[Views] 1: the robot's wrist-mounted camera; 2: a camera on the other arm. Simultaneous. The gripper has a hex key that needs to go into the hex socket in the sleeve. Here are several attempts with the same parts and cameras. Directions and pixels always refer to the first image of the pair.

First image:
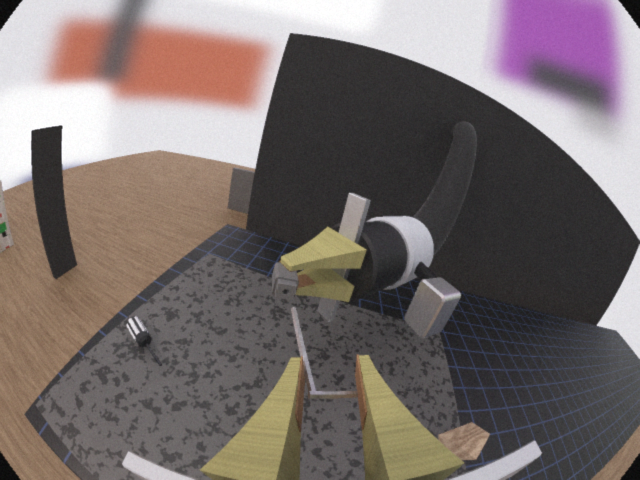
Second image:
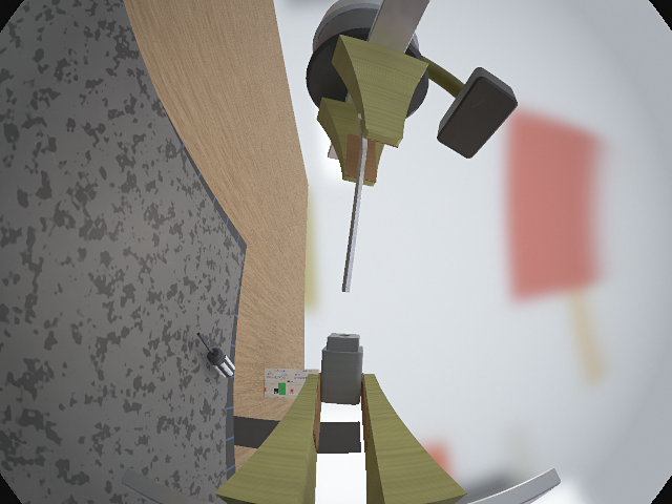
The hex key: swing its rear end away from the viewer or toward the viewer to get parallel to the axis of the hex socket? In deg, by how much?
away, 4.9 degrees
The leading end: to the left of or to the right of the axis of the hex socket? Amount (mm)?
right, 3 mm
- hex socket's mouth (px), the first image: (285, 292)
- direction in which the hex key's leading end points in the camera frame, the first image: [-0.21, -0.28, 0.94]

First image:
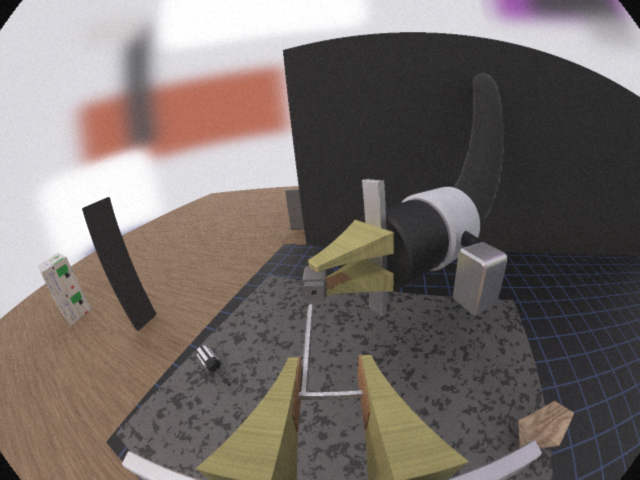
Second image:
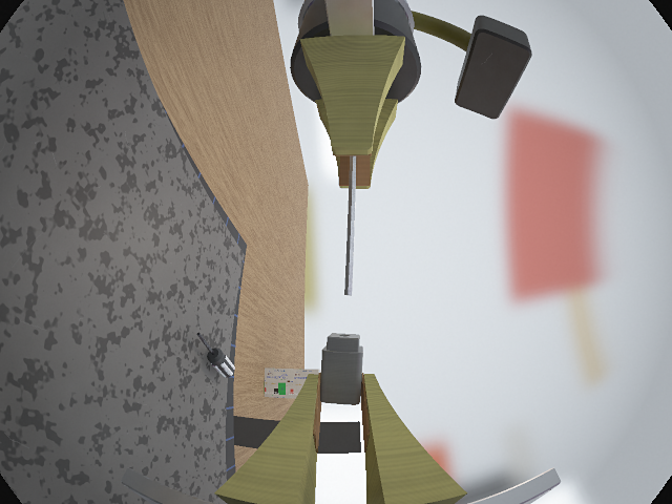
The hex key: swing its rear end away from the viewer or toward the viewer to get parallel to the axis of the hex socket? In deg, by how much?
0.0 degrees
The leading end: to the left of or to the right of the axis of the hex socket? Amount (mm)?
left, 1 mm
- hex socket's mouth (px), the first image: (314, 293)
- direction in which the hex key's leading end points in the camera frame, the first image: [0.01, -0.32, 0.95]

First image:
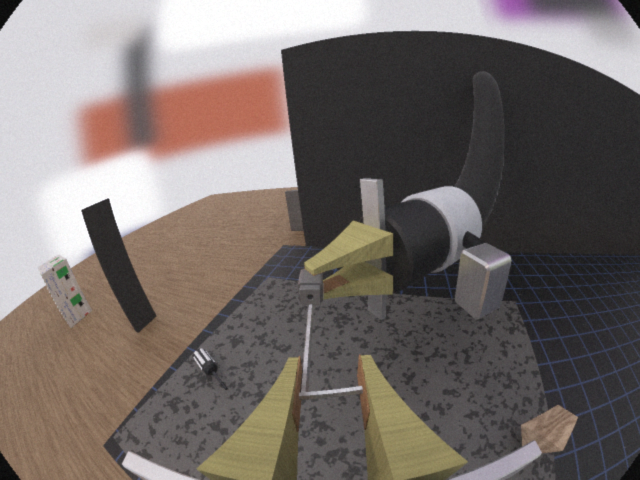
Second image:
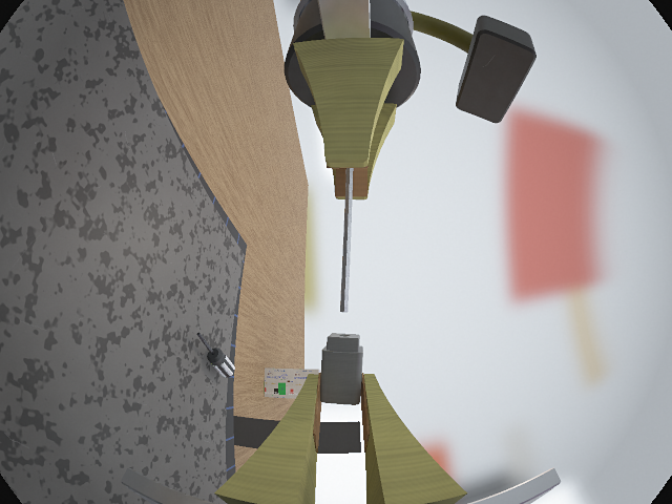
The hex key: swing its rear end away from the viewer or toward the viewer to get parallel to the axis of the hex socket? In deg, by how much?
0.0 degrees
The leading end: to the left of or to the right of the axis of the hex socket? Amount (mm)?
right, 1 mm
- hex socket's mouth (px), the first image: (310, 297)
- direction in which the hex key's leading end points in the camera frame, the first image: [0.01, -0.32, 0.95]
